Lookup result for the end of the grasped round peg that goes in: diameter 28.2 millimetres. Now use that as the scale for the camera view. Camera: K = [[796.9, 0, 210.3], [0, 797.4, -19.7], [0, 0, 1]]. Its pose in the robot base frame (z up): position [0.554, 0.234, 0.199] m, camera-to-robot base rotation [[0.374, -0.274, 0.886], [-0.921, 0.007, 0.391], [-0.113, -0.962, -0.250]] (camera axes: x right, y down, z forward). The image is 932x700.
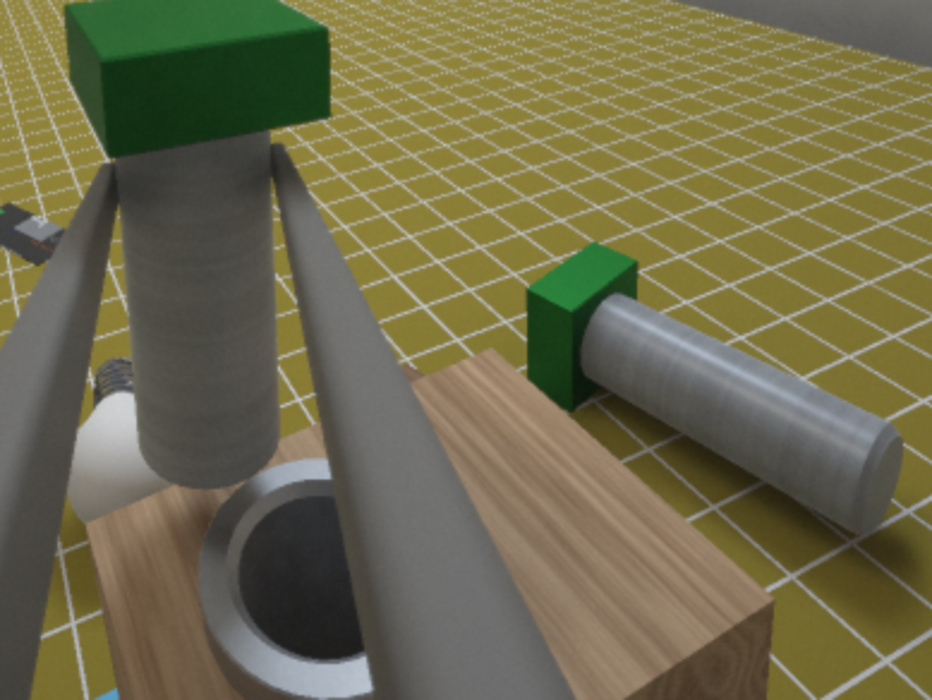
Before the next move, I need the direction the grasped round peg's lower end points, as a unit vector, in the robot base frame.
[-0.06, 0.05, -1.00]
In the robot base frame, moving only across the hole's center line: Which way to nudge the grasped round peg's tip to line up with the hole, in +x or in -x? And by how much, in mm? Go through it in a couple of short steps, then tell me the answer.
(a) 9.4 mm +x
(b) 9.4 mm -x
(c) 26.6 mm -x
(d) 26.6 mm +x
Move right ≈ 18.0 mm, along [0.42, -0.91, 0.00]
Move away from the camera ≈ -18.6 mm, along [0.91, 0.42, 0.00]
x: 18.0 × 0.42 + -18.6 × 0.91 = -9.4 mm
Final answer: b
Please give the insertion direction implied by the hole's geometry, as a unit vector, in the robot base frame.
[0.00, 0.00, -1.00]
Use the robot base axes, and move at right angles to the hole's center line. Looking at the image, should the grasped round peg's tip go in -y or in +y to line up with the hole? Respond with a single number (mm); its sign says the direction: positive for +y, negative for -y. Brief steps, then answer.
Move right ≈ 18.0 mm, along [0.42, -0.91, 0.00]
Move away from the camera ≈ -18.6 mm, along [0.91, 0.42, 0.00]
y: 18.0 × -0.91 + -18.6 × 0.42 = -24.2 mm
Final answer: -24.2
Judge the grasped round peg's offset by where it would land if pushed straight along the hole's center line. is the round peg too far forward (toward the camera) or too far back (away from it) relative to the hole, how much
too far back, 18.6 mm
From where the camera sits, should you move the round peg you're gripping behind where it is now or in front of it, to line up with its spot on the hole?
In front
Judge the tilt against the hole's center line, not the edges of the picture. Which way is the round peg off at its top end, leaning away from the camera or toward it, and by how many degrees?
Away from the camera, 2°
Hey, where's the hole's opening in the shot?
x=320, y=561
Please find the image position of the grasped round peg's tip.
x=209, y=438
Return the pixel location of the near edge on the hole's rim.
x=337, y=649
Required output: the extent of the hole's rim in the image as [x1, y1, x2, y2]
[237, 488, 406, 650]
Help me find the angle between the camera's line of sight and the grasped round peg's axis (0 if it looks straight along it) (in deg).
48
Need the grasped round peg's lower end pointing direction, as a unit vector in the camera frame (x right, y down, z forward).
[0.05, 0.97, 0.22]
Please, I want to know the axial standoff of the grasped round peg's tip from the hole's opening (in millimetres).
11.6
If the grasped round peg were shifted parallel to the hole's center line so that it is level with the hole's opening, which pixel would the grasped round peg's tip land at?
x=216, y=485
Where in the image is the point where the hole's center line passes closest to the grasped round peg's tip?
x=315, y=509
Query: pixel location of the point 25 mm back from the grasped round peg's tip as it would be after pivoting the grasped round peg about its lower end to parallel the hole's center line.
x=194, y=331
